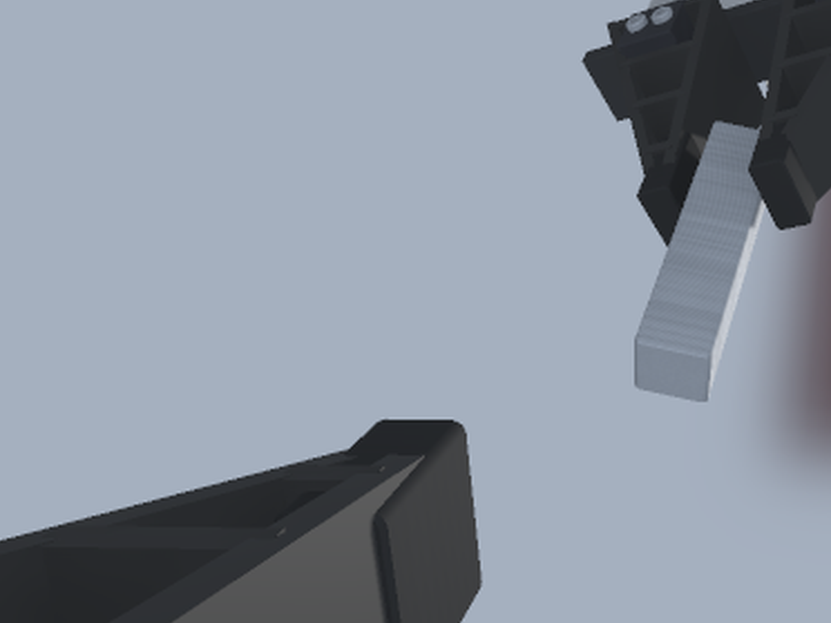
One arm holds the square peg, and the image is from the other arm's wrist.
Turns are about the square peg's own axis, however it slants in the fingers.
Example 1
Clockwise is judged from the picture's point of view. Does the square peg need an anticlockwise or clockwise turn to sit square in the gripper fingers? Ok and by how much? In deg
anticlockwise, 29 deg
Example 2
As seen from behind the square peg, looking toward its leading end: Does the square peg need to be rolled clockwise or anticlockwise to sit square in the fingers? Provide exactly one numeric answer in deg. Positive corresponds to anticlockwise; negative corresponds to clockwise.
-29
